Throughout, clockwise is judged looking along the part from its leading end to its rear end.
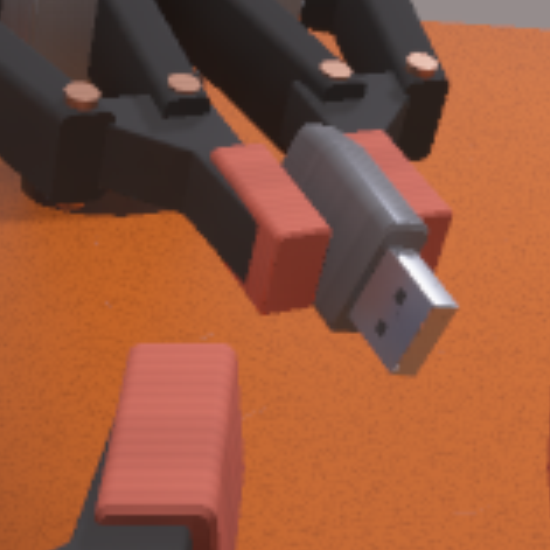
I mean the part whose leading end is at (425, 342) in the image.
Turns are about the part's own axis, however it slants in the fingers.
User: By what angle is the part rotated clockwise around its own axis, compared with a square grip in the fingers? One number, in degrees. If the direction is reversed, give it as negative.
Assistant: 15

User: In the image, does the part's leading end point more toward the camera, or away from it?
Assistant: Toward

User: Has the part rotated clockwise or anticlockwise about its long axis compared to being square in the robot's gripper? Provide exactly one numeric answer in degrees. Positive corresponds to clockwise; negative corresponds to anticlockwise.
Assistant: 15
